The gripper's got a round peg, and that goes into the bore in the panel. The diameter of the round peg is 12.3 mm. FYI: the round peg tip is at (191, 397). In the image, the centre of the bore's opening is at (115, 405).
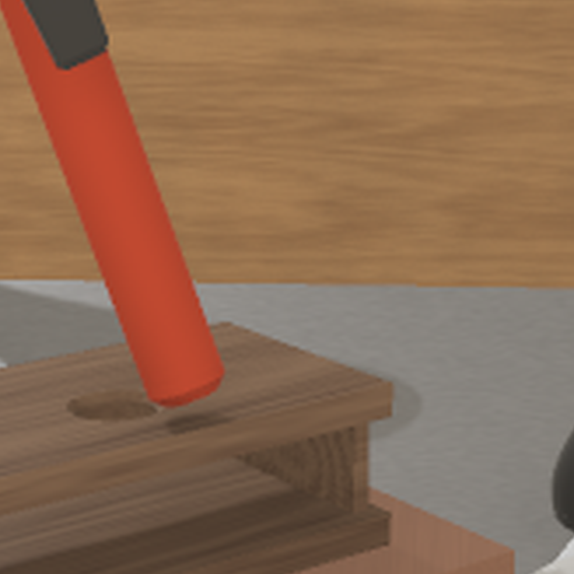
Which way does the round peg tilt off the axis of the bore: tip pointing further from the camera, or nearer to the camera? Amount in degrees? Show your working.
If it were straight, the round peg would be seen about 72° from end-on
It's seen about 81° from end-on
Its upper end leans 81 - 72 = 9° further from the camera, so its tip points nearer to the camera
Answer: 9° nearer
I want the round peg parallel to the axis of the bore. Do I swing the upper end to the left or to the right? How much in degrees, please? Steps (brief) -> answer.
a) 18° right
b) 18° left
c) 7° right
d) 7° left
Tip at (191, 397)
30 mm back along its center line: (120, 206)
If it were straight, that would be at (185, 198)
The difference has a component of 64.9 px to the left
At about 6.88 px/mm, that's 64.9 / 6.88 = 9.4 mm
Its upper end leans asin(9.4 / 30) = 18° that way, so its tip points to the right
Answer: a
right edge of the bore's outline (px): (157, 403)
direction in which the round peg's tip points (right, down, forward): [0.34, 0.90, 0.28]
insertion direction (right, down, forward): [0.01, 0.90, 0.43]
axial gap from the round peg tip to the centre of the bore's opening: 2.9 mm
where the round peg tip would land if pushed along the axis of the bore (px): (192, 416)
